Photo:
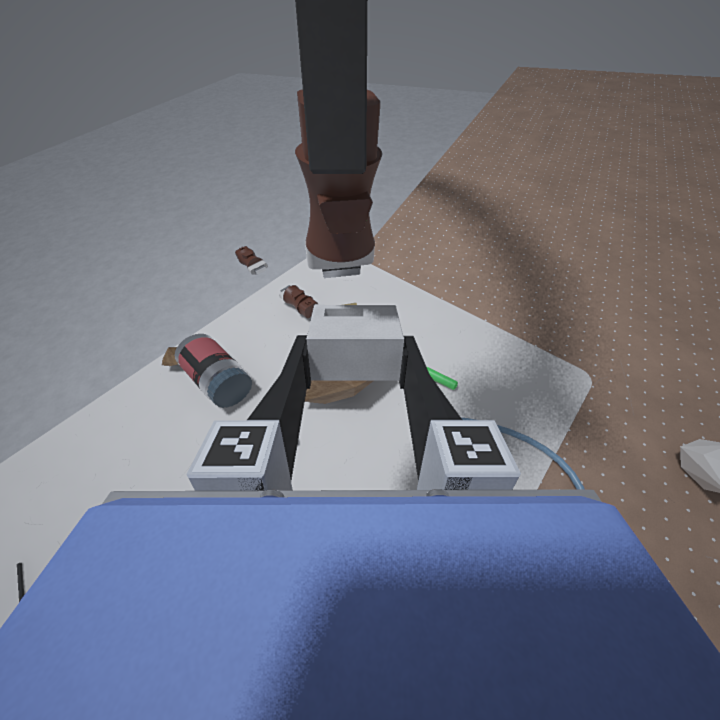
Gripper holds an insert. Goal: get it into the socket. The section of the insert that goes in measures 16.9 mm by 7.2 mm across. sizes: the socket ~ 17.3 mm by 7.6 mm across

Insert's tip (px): [340, 272]
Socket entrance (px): [343, 312]
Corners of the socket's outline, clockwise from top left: [325, 308], [363, 308], [363, 316], [323, 316]
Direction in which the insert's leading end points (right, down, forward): [-0.04, 0.61, 0.79]
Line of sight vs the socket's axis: 62 deg
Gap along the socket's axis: 13 mm
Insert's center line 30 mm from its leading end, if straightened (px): [338, 198]
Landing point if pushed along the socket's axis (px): [341, 298]
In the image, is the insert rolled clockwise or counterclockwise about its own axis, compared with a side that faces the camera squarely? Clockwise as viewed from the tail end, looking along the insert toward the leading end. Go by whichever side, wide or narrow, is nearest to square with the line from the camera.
Counterclockwise
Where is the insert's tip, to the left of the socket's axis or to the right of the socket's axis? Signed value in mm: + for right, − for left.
-1
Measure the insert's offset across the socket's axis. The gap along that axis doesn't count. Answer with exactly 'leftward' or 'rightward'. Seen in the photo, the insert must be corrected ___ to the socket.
rightward
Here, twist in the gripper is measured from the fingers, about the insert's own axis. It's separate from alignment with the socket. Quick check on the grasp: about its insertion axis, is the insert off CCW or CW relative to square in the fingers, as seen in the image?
CCW
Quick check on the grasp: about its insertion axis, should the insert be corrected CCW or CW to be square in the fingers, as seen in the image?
CW
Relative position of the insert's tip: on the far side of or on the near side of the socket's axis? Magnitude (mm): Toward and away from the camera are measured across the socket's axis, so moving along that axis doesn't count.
Far side, 15 mm
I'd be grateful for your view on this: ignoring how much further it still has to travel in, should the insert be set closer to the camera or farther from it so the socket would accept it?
closer
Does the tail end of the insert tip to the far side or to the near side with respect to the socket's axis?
Near side
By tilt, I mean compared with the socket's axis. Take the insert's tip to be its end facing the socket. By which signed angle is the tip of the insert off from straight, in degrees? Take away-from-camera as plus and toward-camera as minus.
+16°
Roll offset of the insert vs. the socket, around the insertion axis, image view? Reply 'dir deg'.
ccw 11
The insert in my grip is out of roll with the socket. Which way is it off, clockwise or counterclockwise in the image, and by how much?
Counterclockwise, by 11°.
